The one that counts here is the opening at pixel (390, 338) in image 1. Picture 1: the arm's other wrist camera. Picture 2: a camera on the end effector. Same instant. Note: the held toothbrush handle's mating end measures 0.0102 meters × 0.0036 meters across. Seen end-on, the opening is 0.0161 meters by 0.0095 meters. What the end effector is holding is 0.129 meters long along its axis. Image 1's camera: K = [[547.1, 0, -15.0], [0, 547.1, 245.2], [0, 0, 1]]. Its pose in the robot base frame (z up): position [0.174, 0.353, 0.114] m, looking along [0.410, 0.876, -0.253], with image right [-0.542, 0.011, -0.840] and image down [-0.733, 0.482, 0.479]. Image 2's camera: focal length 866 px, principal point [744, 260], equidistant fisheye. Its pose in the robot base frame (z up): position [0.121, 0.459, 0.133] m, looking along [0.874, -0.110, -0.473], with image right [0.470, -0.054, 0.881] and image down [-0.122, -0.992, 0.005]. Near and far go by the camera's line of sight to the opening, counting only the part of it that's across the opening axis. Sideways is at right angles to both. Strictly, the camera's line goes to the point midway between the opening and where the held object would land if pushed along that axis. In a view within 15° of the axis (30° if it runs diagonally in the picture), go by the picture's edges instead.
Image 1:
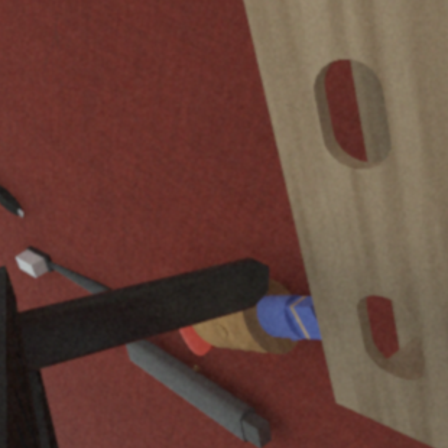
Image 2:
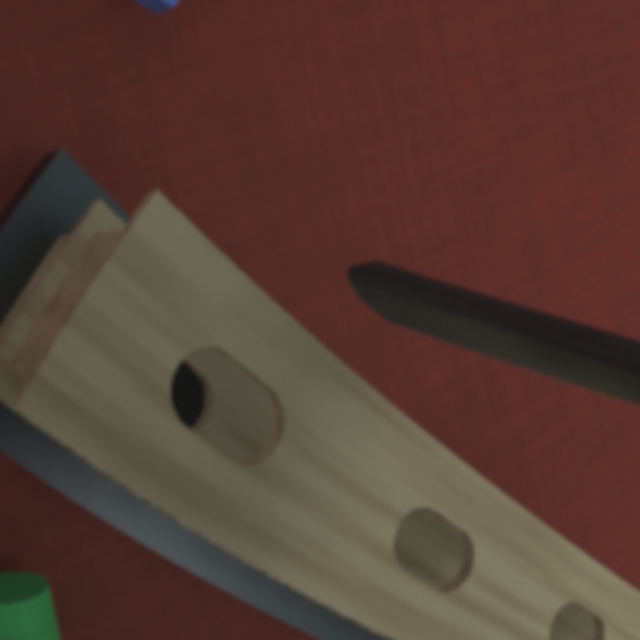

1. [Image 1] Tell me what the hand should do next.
Swing the held toothbrush handle's tail end 12 deg down in the image and 16 deg away from the camera, pivoting on its leading end. Twist it 2 deg counterclockwise, as seen from its tail end. Shift the held toothbrush handle 19.5 mm down in the image and 10.8 mm towards the camera. Then guide it straight in.
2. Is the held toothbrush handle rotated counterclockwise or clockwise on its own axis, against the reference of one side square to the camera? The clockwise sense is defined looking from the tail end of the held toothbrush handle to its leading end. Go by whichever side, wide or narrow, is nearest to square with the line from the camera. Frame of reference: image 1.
Clockwise
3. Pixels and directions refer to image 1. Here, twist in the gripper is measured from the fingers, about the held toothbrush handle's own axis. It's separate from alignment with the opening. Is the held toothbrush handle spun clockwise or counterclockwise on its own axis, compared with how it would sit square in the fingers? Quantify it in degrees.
Counterclockwise, 12 deg
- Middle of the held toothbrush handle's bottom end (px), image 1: [264, 279]
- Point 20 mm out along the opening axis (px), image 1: [303, 407]
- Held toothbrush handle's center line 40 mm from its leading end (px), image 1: [89, 325]
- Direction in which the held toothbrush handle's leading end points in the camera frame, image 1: [0.91, -0.16, 0.38]
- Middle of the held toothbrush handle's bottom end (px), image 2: [358, 283]
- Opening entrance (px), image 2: [229, 407]
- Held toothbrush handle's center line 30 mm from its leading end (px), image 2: [574, 354]
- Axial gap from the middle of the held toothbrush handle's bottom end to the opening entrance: 1.2 mm
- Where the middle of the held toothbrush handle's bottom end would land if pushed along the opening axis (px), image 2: [353, 283]
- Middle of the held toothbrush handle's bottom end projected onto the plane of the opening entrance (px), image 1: [268, 276]
